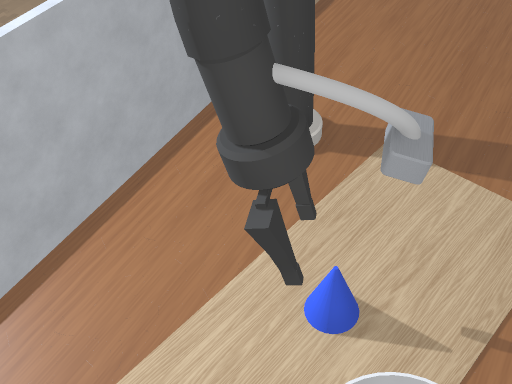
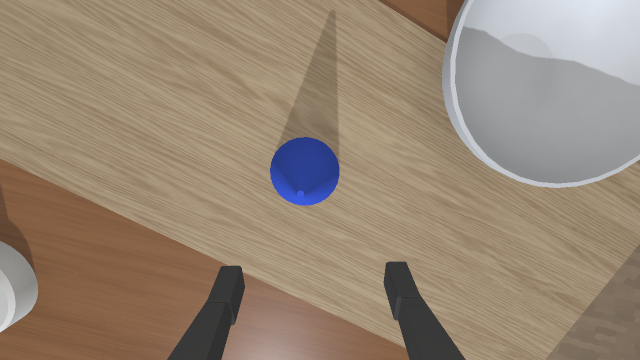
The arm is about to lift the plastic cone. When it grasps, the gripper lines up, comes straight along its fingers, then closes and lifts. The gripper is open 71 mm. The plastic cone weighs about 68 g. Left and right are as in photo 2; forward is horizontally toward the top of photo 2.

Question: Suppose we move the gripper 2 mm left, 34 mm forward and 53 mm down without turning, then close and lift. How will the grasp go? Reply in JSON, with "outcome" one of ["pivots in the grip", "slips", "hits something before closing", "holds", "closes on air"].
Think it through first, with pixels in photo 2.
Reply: Open fingertips: [257, 187] and [364, 184]
Their height above the table: 55 mm
Way in: clear.
The fingers overlap it by 20 mm from their tips.
Width at the pads: 18 mm
Once gripped, the pads press on it about 20° from head-on.
Weight: about 68 g
Center of mass: [304, 176]
The pads can hold that.
Answer: {"outcome": "holds"}

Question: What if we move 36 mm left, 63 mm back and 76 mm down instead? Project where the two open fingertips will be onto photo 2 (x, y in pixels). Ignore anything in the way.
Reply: [227, 296] and [314, 294]

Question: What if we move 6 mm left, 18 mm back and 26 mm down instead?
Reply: [245, 280] and [362, 277]

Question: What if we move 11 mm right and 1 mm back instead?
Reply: [265, 278] and [405, 274]

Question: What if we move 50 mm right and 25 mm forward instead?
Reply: [343, 228] and [487, 225]

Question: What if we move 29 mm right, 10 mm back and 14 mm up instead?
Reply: [299, 311] and [452, 307]

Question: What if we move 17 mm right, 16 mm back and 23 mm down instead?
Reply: [282, 280] and [401, 277]

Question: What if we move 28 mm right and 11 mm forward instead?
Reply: [299, 256] and [441, 252]
